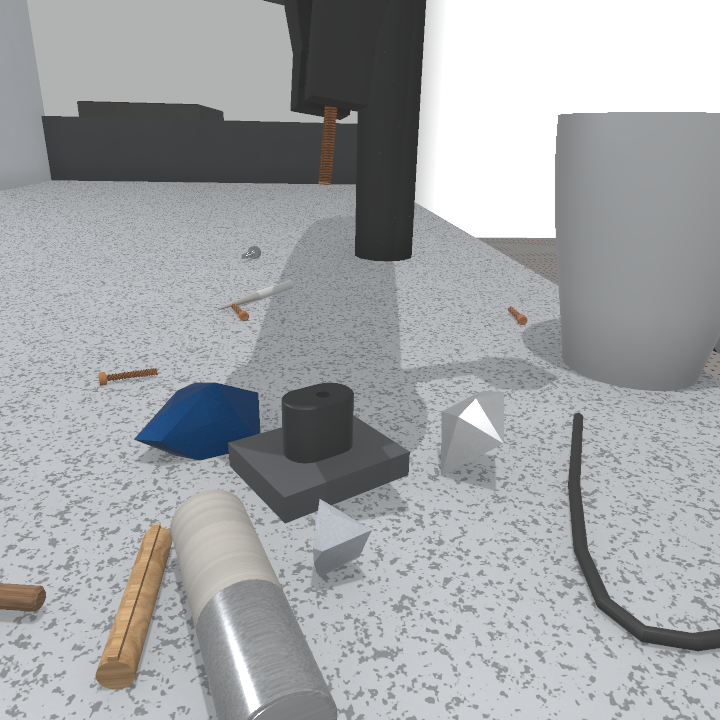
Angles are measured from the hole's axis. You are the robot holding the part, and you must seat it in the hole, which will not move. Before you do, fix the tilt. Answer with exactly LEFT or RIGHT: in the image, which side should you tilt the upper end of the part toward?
LEFT
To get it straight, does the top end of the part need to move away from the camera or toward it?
Toward
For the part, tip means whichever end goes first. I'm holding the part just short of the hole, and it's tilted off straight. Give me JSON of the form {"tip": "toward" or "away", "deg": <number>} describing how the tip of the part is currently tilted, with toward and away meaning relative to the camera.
{"tip": "toward", "deg": 10}
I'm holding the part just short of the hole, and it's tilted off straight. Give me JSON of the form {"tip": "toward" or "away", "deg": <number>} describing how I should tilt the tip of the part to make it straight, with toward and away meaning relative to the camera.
{"tip": "away", "deg": 10}
